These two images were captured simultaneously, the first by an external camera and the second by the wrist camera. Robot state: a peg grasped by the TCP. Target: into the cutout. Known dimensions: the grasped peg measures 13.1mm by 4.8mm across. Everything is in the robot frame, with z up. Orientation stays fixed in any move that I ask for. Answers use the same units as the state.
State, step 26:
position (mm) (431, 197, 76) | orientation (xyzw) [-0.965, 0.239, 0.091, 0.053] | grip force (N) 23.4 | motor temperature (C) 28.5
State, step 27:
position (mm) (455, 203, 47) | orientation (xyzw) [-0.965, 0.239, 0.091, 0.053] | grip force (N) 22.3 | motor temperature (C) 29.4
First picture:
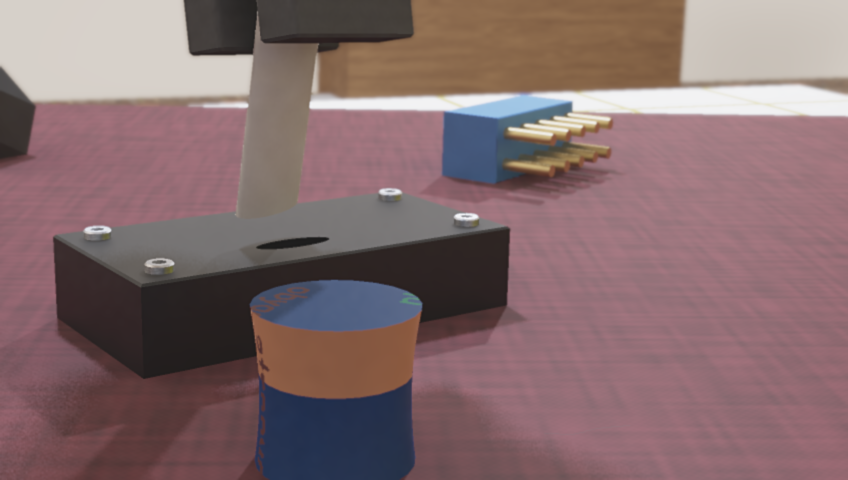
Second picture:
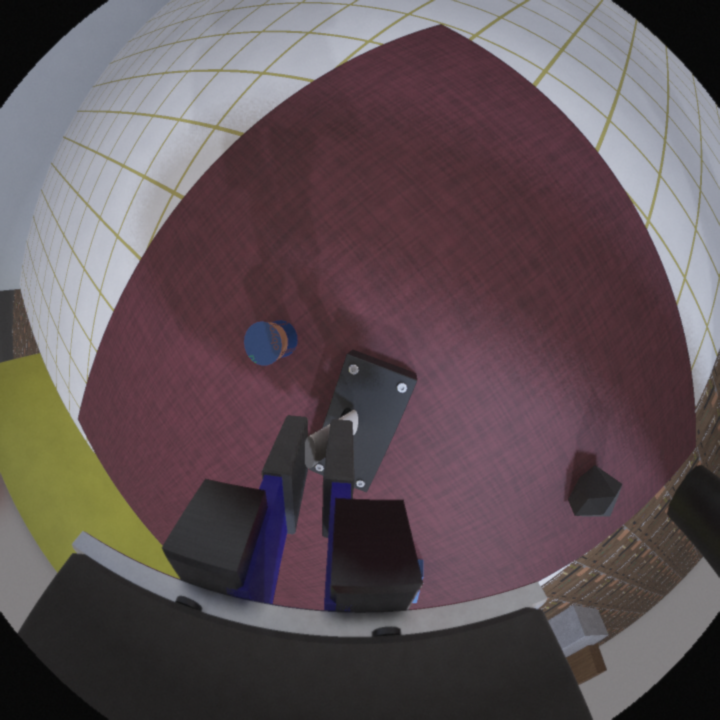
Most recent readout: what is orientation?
[-0.965, 0.239, 0.091, 0.053]
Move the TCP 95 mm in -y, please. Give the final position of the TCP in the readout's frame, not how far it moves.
(455, 108, 47)
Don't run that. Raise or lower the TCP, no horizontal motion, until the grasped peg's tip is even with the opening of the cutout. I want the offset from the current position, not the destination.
(0, 0, -5)
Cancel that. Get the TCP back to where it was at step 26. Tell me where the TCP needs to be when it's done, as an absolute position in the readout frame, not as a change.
(431, 197, 76)
